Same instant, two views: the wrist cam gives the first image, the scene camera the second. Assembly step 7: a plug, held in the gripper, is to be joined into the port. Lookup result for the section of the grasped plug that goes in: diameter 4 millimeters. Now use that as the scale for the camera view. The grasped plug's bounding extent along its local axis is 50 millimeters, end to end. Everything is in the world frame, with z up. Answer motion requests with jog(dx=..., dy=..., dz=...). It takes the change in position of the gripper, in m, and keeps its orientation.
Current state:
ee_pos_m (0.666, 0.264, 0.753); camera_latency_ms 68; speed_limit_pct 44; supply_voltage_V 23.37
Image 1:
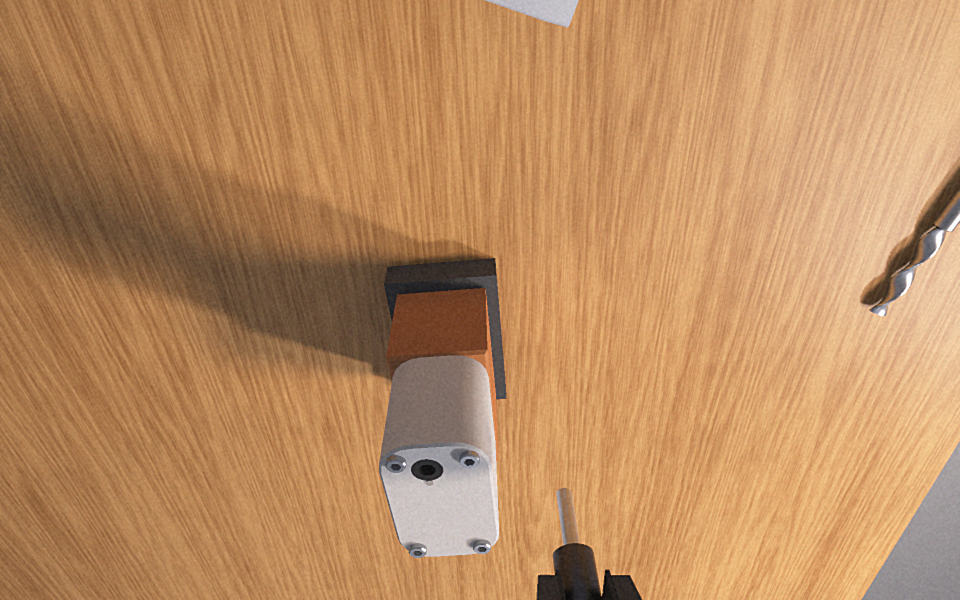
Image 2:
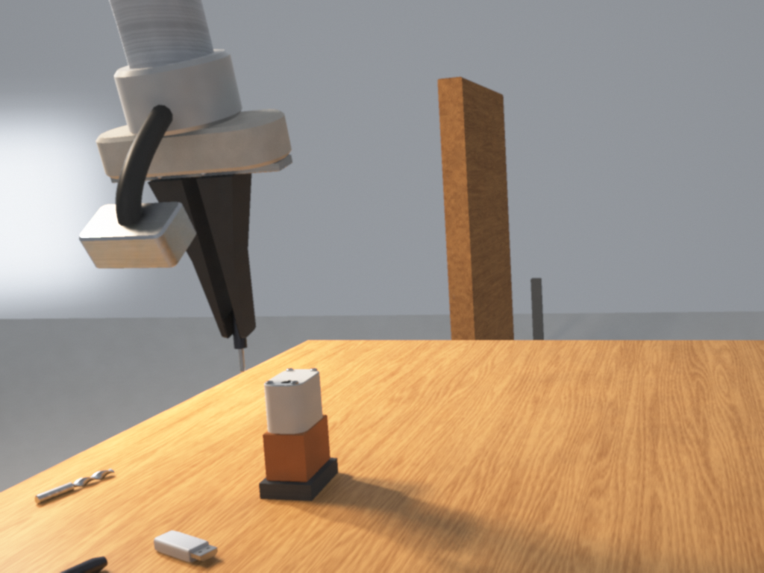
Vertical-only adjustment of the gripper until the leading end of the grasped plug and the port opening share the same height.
jog(dx=0.000, dy=0.000, dz=-0.007)

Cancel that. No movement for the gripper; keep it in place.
jog(dx=0.000, dy=0.000, dz=0.000)
